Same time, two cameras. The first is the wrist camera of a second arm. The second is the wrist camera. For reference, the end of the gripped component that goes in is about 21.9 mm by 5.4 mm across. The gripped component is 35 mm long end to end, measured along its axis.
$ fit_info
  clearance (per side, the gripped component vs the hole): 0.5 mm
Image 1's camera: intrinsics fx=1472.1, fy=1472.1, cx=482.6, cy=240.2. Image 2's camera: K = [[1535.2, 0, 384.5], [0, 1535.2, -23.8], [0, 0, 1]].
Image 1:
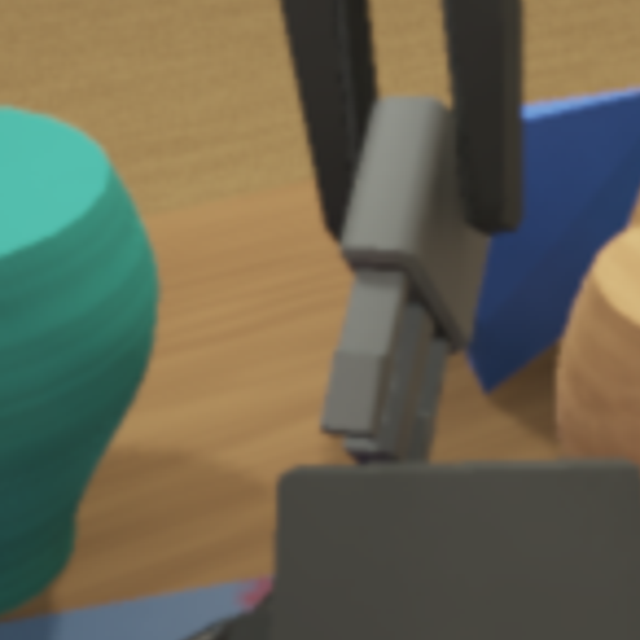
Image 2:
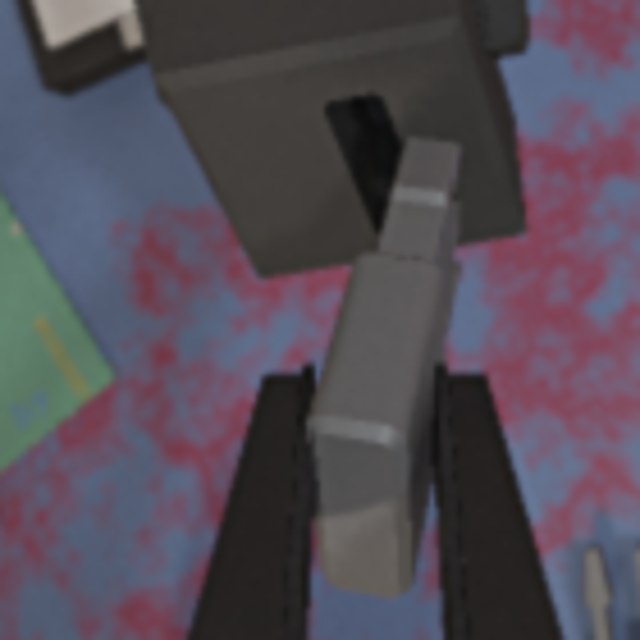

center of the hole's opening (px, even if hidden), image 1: (431, 527)
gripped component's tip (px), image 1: (373, 461)
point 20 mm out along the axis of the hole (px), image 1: (430, 344)
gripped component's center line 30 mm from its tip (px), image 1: (430, 196)
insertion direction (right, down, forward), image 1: [0.03, 0.86, -0.50]
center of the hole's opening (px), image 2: (379, 168)
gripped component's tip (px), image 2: (434, 208)
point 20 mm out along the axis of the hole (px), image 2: (382, 329)
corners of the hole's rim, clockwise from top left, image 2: (320, 103), (381, 91), (432, 228), (377, 237)
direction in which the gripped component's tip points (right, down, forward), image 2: [0.20, -0.63, 0.75]
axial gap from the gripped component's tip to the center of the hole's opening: 6.8 mm
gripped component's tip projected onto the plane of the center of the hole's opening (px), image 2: (432, 156)
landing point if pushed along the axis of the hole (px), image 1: (372, 527)
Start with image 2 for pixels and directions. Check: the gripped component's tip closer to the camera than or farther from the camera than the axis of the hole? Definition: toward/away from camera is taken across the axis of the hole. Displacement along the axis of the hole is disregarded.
closer
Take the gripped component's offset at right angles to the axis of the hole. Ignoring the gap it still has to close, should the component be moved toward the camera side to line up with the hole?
No
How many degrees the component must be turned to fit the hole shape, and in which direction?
12.3° counterclockwise
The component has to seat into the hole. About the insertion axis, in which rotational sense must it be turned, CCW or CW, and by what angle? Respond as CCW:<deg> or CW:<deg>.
CCW:12.3
